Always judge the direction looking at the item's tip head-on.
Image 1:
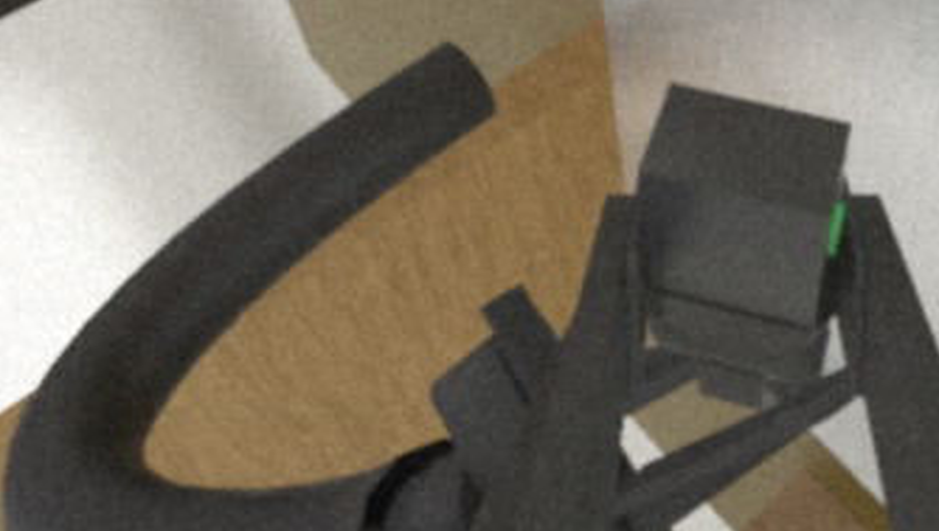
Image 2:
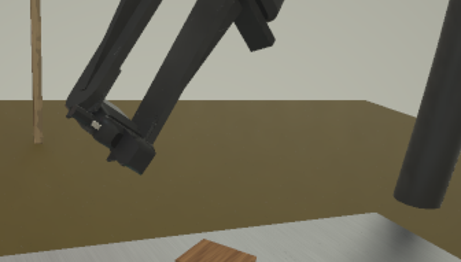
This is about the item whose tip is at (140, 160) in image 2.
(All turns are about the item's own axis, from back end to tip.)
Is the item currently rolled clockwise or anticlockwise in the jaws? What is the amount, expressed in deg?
Anticlockwise, 15 degrees
